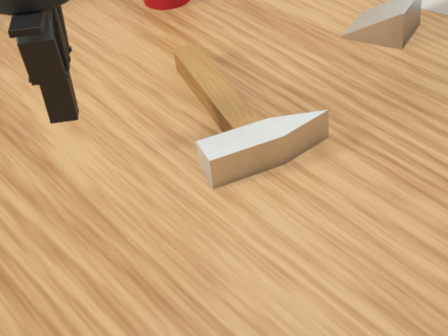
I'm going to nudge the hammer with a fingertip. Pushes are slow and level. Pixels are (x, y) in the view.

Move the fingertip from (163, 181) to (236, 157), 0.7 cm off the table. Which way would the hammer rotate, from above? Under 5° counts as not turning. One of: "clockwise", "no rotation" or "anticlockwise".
no rotation
